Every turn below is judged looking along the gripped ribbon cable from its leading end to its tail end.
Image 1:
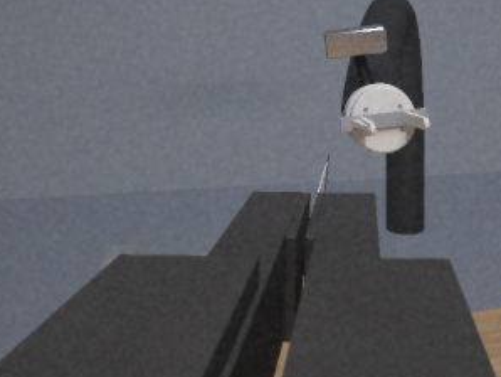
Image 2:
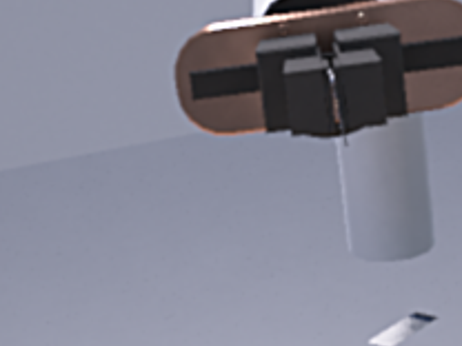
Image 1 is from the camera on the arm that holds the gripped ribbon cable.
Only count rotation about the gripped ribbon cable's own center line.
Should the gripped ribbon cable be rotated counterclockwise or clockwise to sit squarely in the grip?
clockwise
